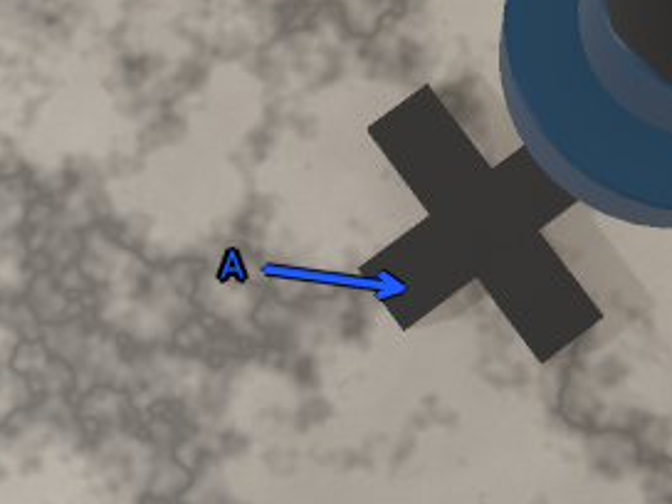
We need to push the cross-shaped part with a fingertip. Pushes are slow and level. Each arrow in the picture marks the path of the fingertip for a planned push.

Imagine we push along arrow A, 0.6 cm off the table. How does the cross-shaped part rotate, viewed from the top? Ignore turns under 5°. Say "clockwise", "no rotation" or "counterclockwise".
counterclockwise
